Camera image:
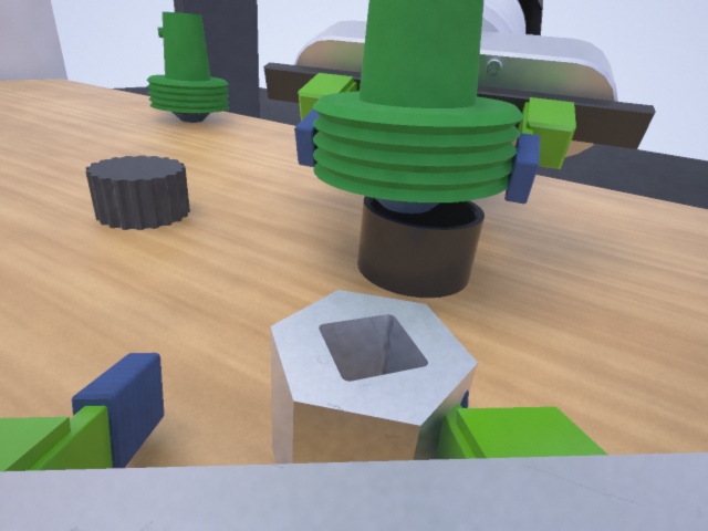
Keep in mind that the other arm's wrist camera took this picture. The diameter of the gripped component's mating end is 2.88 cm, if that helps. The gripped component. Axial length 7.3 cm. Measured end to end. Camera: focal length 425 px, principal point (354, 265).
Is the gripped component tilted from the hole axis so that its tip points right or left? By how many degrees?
3° right

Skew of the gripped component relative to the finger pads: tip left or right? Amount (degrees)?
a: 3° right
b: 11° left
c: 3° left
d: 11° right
a

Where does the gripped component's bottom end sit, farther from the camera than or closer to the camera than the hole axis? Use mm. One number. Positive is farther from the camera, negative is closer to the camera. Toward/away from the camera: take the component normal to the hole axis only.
-3

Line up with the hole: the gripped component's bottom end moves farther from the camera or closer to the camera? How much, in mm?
3 mm farther
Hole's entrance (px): (423, 205)
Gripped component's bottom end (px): (406, 204)
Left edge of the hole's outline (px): (372, 198)
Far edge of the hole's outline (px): (424, 190)
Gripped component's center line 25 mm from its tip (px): (414, 120)
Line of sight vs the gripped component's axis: 71°
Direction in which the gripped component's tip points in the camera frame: [-0.03, 0.89, 0.46]

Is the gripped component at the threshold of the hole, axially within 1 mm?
Yes
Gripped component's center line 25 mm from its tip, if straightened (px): (419, 121)
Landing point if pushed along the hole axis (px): (406, 206)
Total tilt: 3°
